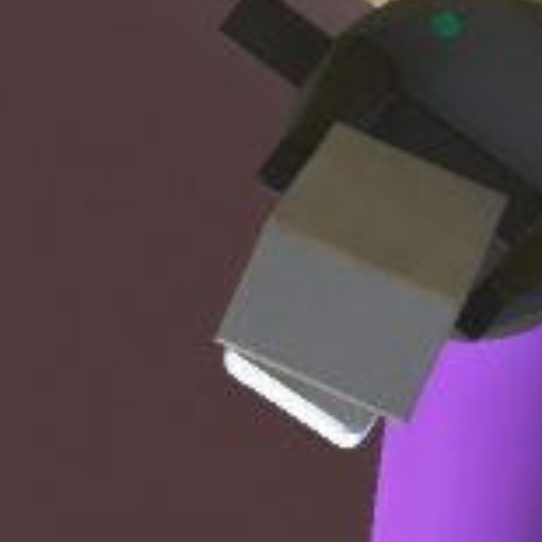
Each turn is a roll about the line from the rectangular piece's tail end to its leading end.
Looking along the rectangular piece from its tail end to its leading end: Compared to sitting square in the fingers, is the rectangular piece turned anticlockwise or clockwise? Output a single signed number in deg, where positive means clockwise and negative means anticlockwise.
12.4
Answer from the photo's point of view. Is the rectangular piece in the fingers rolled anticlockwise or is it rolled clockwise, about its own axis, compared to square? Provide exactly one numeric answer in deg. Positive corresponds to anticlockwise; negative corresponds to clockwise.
12.4
